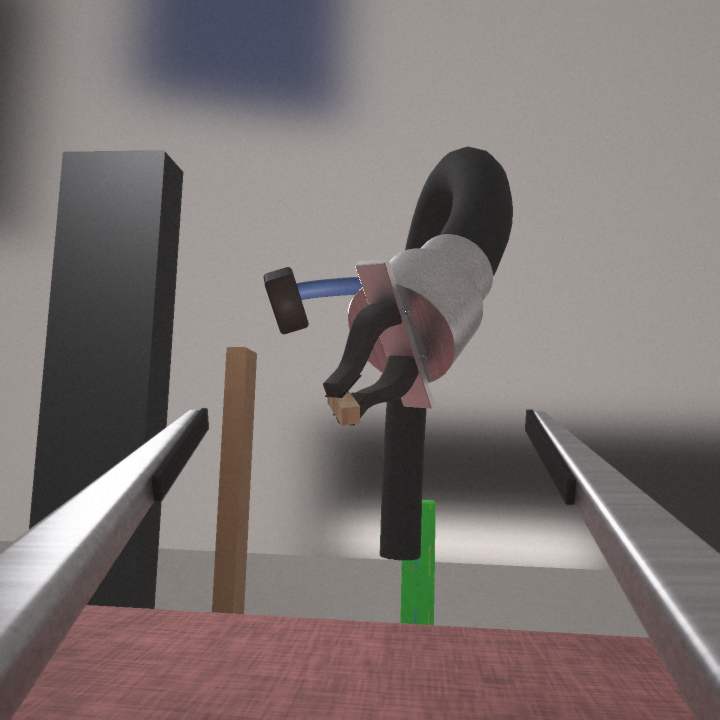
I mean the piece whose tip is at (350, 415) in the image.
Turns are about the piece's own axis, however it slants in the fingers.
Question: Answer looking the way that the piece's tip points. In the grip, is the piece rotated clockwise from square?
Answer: No
